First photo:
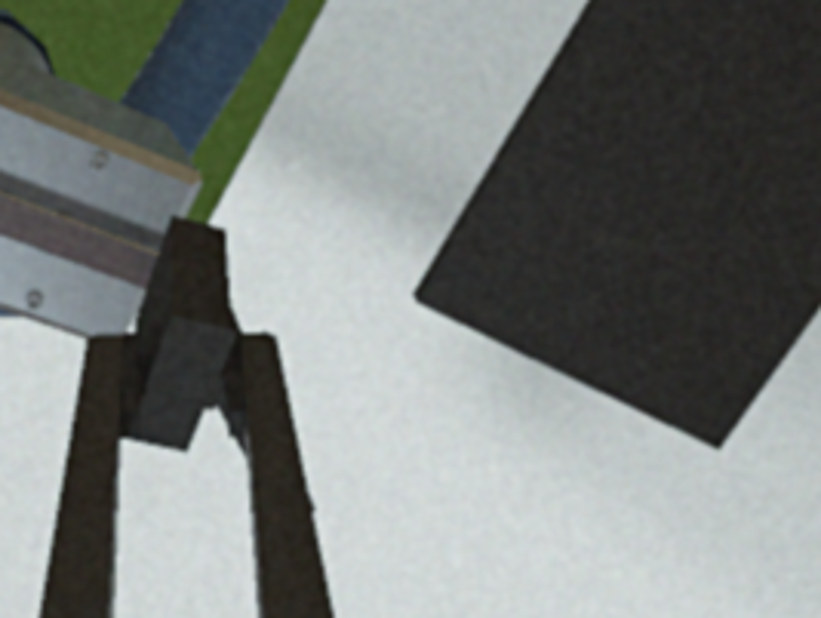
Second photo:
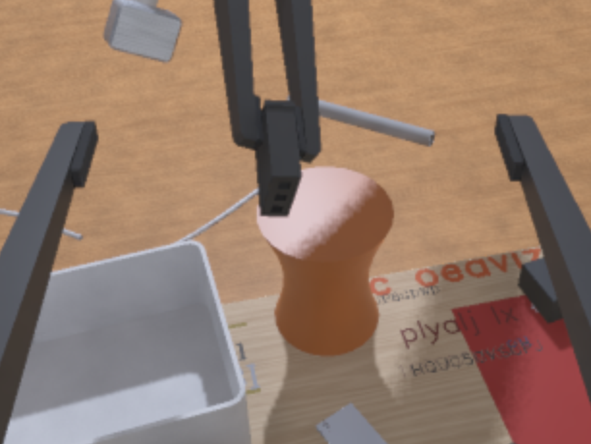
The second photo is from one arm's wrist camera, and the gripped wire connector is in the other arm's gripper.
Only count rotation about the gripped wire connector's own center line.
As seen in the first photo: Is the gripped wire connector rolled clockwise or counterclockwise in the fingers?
clockwise
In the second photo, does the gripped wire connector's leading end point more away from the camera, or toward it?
toward
